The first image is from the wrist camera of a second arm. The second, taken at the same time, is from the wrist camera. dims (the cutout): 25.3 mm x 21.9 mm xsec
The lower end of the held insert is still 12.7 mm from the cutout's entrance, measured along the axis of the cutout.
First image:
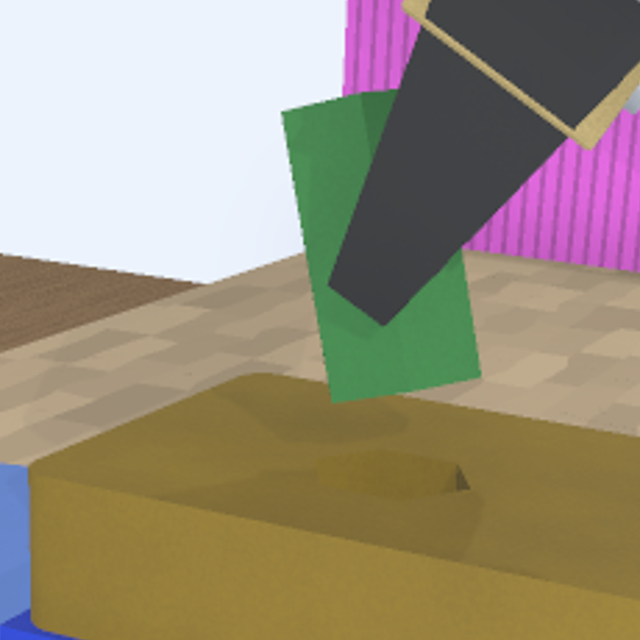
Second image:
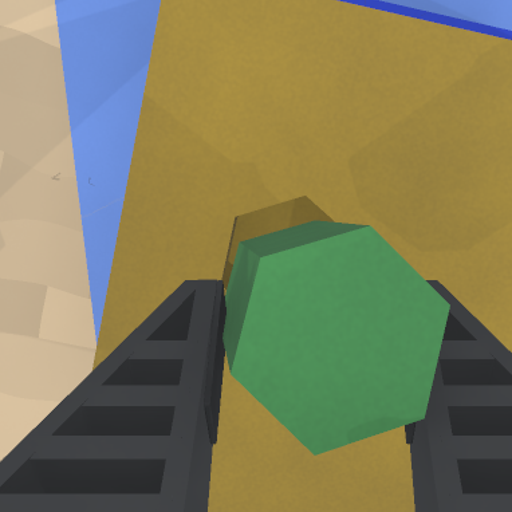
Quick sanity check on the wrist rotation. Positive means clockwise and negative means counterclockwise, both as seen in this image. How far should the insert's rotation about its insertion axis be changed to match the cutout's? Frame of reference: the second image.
-3°
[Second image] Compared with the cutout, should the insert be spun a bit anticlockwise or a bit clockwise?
anticlockwise
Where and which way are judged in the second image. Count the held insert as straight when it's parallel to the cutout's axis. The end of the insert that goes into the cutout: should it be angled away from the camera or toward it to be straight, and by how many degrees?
Toward the camera, 16°
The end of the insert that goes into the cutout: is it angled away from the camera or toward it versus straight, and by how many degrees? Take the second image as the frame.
Away from the camera, 16°
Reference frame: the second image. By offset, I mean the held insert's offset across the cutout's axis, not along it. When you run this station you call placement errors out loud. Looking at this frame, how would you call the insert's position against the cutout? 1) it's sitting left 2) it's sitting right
2
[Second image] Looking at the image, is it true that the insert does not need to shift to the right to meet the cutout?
Yes
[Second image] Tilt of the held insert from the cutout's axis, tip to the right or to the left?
Left
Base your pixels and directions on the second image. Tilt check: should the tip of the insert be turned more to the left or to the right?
right
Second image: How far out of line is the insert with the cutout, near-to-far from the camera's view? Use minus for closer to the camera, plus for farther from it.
+1 mm
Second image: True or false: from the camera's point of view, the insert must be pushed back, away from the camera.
False
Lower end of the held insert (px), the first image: [404, 388]
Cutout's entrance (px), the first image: [390, 473]
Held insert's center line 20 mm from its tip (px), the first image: [381, 249]
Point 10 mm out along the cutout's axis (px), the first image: [395, 407]
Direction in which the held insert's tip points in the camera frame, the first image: [0.17, 0.97, 0.20]
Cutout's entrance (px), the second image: [289, 264]
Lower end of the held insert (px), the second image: [295, 297]
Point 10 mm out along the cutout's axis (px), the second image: [287, 285]
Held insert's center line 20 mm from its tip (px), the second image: [314, 313]
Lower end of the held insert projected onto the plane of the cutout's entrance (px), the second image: [297, 269]
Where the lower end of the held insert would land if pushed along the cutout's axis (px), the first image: [398, 472]
